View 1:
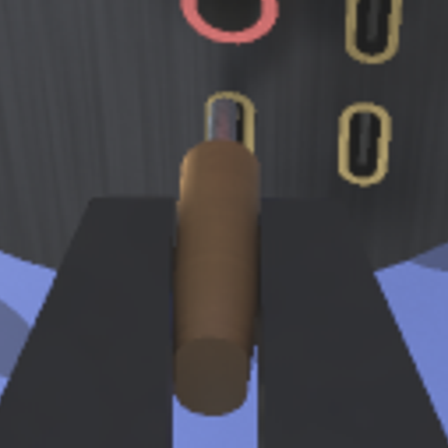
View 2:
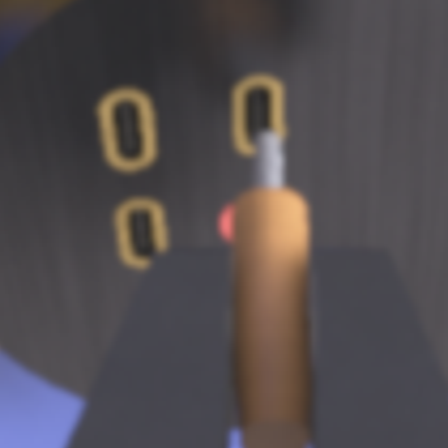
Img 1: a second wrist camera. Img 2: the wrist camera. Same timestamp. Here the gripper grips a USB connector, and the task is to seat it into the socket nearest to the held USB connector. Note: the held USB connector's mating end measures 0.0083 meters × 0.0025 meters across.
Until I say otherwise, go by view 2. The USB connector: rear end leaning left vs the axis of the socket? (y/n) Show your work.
Tip at (266, 158)
30 mm back along its center line: (274, 443)
If it were straight, that would be at (312, 424)
The difference has a component of 41.2 px left
At about 11.99 px/mm, that's 41.2 / 11.99 = 3.4 mm
Its rear end leans asin(3.4 / 30) = 7° that way, so its tip points right
Final answer: Yes

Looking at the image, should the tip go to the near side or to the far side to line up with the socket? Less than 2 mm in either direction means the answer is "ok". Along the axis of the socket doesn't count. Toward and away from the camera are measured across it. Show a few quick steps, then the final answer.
View 2: tip at (266, 158), socket at (258, 116)
View 1: tip at (223, 132), socket at (230, 133)
Let g be the gap along the axis, d the offset away from view 2's camera, and s the offset to the right in view 2
s ≈ 0.0 mm
In view 2 it looks 3.9 mm out along the axis: 0.72 g + 0.69 d = 3.9
In view 1 it looks 0.1 mm out along the axis: 0.7 g - 0.69 d + 0.17 s = 0.1
Solving: g = 2.8 mm, d = 2.7 mm
Final answer: Near side

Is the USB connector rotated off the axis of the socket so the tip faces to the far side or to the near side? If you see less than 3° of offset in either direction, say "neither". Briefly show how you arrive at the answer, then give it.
If it were straight, the USB connector would be seen about 48° from end-on
It's seen about 53° from end-on
Its rear end leans 53 - 48 = 5° to the far side, so its tip points to the near side
Final answer: Near side
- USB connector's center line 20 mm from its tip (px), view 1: (215, 286)
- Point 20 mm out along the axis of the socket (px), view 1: (199, 296)
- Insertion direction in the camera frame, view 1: [0.15, -0.74, 0.65]
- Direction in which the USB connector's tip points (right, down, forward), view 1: [0.04, -0.68, 0.73]
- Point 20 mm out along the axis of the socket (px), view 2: (287, 283)
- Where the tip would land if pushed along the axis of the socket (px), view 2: (262, 136)
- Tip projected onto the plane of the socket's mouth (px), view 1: (227, 111)

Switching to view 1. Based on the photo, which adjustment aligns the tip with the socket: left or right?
Right

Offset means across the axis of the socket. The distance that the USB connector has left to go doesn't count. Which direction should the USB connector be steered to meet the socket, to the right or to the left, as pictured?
It should be steered to the right.
